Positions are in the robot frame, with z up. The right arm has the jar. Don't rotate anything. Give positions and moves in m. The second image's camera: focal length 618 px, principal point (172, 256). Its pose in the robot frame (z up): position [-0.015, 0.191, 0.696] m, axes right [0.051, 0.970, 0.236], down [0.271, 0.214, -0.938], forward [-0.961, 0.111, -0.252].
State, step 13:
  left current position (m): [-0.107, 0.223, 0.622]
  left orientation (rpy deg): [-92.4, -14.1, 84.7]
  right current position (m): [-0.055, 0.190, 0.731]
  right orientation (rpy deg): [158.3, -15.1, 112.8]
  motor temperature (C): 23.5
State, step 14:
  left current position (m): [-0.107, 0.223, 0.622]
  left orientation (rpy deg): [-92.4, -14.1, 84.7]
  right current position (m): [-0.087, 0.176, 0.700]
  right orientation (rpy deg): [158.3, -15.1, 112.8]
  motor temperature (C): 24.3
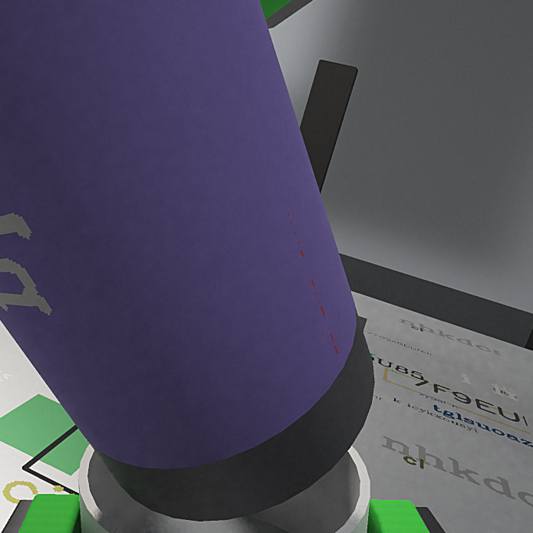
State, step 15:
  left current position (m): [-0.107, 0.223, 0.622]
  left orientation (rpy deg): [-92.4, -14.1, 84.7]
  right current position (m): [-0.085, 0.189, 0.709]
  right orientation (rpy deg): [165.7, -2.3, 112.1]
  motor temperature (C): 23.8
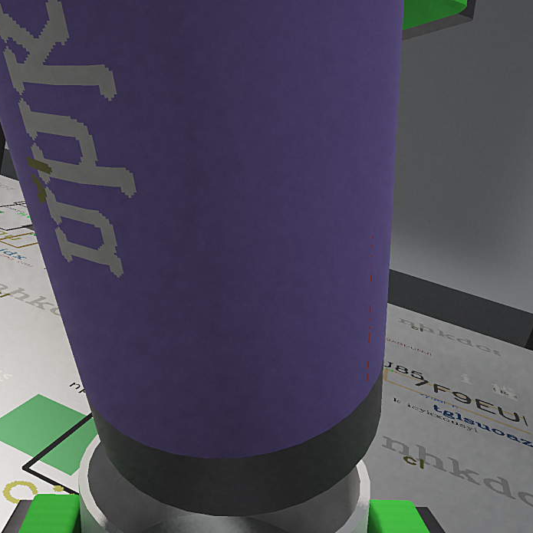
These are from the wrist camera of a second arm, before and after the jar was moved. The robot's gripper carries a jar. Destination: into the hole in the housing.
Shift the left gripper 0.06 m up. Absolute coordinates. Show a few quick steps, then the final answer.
Now at [-0.107, 0.223, 0.622]
Move by [0.000, 0.000, 0.060]
x: -0.107 + 0.000 = -0.107
y: 0.223 + 0.000 = 0.223
z: 0.622 + 0.060 = 0.682
Answer: [-0.107, 0.223, 0.682]
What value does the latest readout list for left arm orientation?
[-92.4, -14.1, 84.7]
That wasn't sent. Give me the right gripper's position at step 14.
[-0.087, 0.176, 0.700]
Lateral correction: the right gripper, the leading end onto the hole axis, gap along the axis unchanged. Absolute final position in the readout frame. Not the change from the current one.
[-0.088, 0.187, 0.709]
